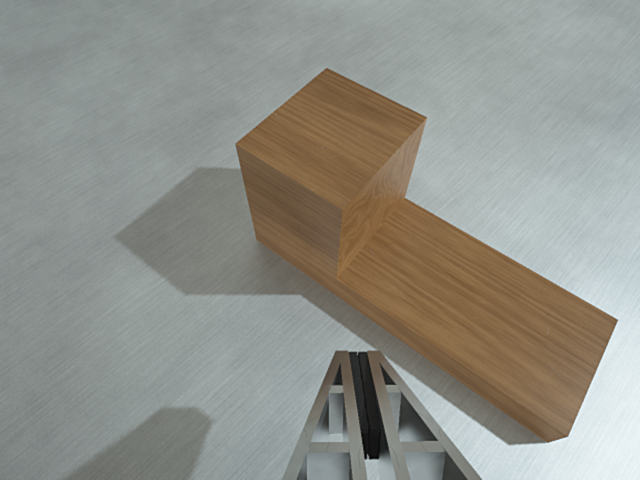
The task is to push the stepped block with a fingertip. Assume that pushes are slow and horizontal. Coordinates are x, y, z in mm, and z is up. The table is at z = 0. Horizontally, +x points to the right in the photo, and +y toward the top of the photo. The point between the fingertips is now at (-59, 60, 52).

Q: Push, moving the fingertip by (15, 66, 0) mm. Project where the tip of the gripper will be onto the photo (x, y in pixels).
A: (392, 161)

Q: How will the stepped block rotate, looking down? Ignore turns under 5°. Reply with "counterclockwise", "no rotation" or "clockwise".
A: no rotation

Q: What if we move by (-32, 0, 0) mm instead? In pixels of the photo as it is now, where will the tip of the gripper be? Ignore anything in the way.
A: (227, 363)

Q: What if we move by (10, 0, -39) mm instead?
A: (377, 399)
